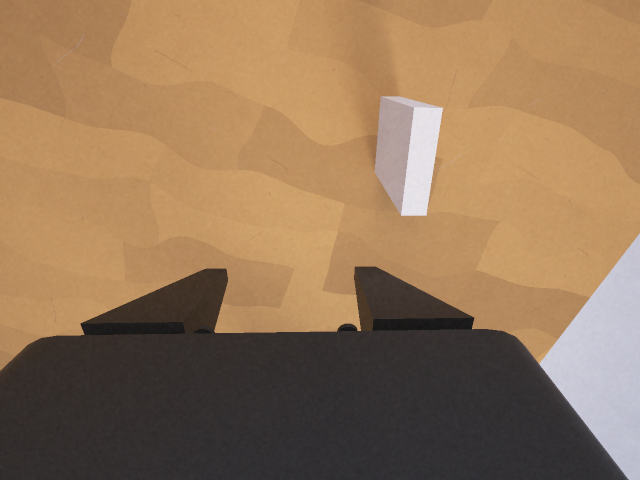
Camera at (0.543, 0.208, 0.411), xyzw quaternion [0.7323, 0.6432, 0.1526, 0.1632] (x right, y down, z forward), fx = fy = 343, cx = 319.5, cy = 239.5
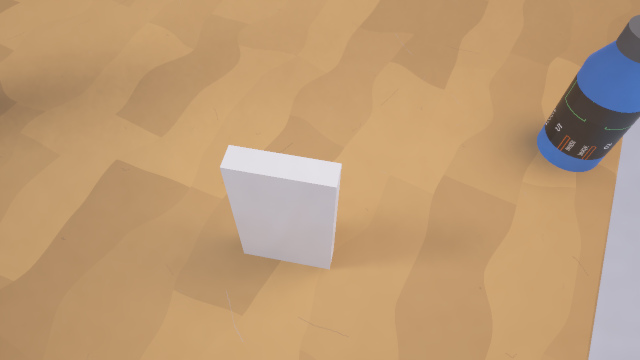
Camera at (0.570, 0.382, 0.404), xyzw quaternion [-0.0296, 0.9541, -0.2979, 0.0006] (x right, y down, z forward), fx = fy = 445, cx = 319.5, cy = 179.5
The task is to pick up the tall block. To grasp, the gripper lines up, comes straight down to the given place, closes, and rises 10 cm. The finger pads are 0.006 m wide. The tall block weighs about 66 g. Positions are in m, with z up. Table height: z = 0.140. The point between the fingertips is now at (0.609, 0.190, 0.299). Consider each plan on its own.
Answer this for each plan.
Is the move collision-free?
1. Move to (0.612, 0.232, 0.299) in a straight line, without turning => Yes.
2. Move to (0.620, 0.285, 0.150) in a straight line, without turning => No.
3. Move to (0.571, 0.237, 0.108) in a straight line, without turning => No.
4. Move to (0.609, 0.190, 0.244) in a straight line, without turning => Yes.
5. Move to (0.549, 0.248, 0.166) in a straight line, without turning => No.
